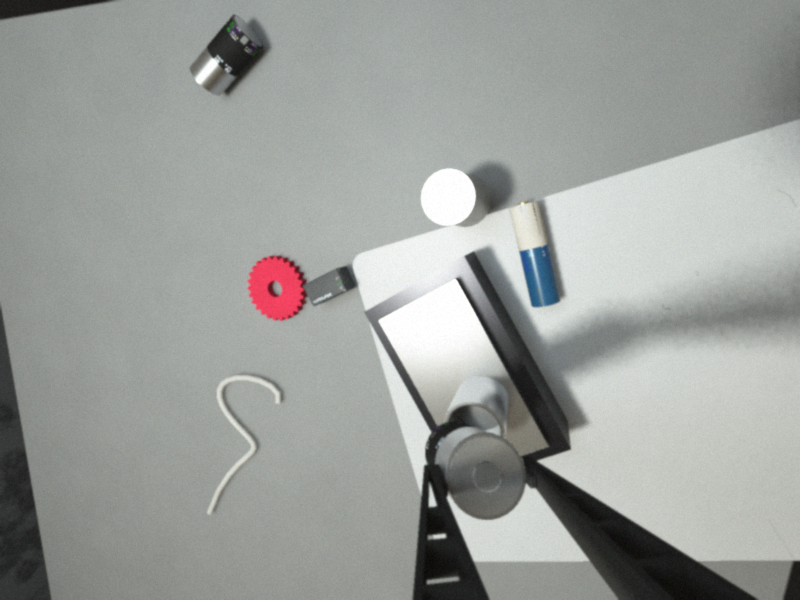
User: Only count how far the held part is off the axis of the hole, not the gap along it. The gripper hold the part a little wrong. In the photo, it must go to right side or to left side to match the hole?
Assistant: Right side

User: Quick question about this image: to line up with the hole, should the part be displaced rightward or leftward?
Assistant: It should be displaced rightward.

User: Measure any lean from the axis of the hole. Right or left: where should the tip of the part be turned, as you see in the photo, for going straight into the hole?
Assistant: right

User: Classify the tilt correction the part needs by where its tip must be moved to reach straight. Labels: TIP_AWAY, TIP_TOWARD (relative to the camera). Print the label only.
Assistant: TIP_TOWARD

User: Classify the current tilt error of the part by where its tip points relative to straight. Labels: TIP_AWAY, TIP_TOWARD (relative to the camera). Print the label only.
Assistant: TIP_AWAY

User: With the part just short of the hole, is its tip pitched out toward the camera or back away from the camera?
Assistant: Back away from the camera

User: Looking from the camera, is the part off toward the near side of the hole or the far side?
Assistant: Near side

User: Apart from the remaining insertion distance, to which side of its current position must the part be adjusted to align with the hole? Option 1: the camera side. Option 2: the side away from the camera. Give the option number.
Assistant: 2
